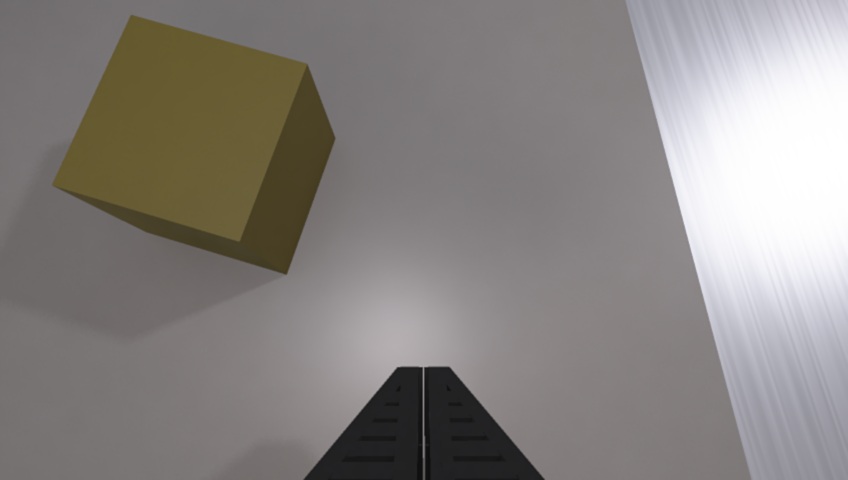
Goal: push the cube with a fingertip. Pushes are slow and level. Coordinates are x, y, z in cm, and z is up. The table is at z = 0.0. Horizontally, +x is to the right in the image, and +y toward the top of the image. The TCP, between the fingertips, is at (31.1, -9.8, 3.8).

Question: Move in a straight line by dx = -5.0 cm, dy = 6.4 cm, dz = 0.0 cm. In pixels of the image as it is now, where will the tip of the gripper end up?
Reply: (208, 102)

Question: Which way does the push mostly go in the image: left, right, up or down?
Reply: up

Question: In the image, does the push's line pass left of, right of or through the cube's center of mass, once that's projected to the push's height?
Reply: Right of it

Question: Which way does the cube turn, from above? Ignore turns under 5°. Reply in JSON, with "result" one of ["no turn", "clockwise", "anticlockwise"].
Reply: {"result": "anticlockwise"}

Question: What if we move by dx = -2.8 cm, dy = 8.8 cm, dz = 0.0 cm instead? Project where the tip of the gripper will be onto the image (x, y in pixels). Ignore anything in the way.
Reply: (307, 12)
